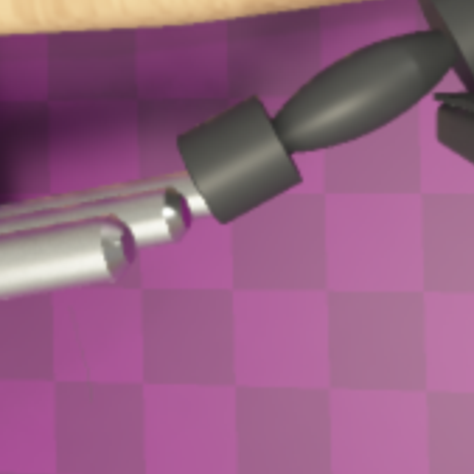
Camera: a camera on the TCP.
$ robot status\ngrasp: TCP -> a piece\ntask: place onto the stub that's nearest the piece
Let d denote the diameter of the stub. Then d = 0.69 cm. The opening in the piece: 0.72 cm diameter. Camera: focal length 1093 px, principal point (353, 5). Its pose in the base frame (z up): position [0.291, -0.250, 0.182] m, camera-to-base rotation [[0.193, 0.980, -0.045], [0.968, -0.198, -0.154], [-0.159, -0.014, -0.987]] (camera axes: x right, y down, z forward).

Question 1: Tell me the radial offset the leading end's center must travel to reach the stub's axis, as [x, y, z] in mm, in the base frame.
[3.4, 0.0, 0.4]
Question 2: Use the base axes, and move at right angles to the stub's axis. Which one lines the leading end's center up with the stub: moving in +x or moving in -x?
+x
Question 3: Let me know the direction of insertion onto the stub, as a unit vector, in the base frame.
[0.00, -1.00, 0.00]
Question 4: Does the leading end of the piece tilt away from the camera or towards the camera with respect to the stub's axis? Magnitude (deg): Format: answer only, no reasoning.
11° towards
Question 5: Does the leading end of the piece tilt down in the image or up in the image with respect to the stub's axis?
Down
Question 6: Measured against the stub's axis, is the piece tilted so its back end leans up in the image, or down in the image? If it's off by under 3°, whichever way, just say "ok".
Up
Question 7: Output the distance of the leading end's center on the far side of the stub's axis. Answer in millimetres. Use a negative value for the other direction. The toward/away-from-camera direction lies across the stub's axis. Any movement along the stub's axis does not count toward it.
0
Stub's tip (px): (186, 212)
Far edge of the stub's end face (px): (191, 211)
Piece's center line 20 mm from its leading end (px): (344, 101)
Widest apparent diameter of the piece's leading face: 100 px
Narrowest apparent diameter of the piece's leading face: 13 px
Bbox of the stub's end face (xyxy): [180, 196, 191, 228]
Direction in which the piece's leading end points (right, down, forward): [-0.88, 0.47, -0.07]
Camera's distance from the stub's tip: 13.6 cm
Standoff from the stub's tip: 2 mm
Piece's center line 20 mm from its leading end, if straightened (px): (359, 152)
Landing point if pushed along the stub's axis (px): (181, 184)
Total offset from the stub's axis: 3 mm
